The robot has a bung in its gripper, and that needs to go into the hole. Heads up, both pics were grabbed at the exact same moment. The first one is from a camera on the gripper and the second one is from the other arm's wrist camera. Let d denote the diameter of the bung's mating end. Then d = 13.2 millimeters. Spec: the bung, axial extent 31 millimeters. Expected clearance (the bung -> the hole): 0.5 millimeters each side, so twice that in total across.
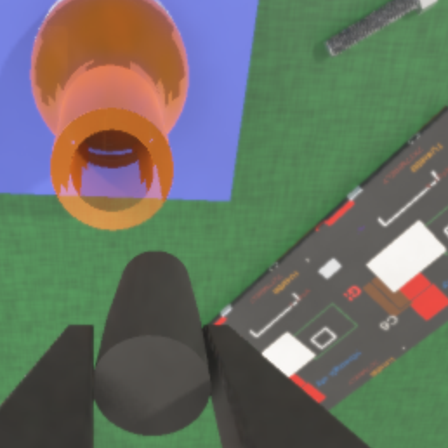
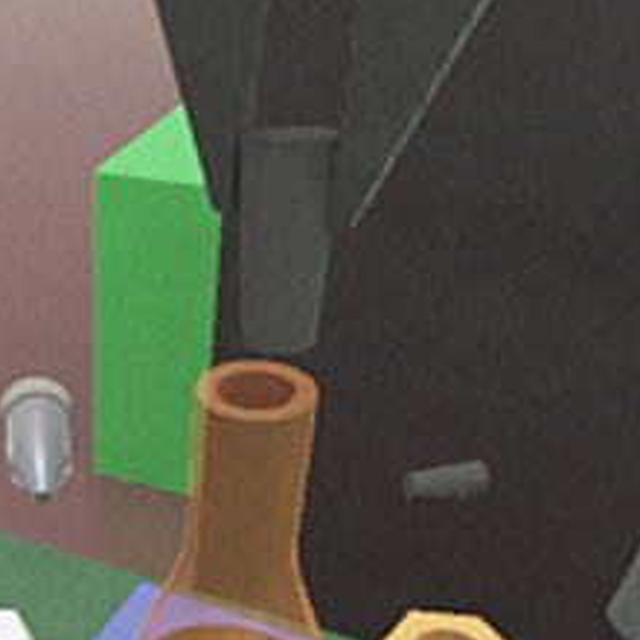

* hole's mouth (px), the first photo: (112, 172)
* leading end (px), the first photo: (155, 283)
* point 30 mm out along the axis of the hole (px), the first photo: (114, 252)
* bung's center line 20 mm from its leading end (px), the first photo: (152, 343)
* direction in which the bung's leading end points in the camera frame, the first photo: [0.03, -0.51, 0.86]
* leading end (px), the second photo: (278, 341)
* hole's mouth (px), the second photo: (255, 389)
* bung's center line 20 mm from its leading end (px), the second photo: (286, 213)
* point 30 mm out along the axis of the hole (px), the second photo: (272, 227)
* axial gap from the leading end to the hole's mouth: 1.7 cm
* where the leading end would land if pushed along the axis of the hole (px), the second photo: (268, 431)
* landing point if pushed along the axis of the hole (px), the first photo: (149, 237)
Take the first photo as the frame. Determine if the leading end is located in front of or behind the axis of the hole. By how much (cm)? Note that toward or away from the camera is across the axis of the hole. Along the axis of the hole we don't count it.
1.3 cm behind
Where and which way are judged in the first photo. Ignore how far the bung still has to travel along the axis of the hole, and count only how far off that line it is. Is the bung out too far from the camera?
Yes
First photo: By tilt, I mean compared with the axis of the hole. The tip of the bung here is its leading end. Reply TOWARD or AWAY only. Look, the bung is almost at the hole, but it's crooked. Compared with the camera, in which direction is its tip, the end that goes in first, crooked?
AWAY
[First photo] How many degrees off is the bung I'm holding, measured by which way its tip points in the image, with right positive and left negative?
4.2°
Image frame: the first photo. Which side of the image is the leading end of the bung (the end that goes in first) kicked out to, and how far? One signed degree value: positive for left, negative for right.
-4.2°
